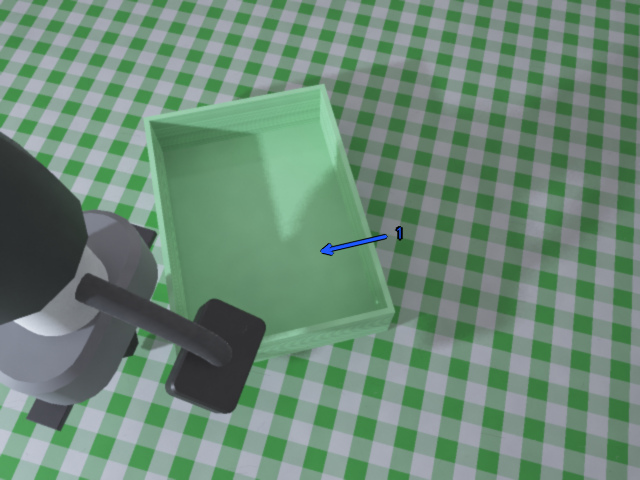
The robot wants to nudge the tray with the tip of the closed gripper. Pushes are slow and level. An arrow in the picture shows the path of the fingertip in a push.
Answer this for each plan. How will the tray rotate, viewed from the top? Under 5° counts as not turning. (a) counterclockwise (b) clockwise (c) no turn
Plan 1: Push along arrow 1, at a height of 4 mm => b
